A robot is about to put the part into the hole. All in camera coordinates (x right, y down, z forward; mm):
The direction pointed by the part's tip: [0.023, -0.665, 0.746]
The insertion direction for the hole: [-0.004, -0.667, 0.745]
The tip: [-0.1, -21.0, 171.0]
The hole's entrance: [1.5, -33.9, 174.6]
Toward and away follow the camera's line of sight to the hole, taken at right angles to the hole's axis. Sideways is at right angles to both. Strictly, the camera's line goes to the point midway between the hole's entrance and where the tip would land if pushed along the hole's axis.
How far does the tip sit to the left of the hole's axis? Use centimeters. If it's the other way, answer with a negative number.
0.2
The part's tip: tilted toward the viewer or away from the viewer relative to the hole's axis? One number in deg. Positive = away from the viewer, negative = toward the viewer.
0
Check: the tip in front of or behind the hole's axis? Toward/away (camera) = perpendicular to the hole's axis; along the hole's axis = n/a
behind
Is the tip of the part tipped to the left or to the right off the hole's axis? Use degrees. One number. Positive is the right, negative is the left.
2
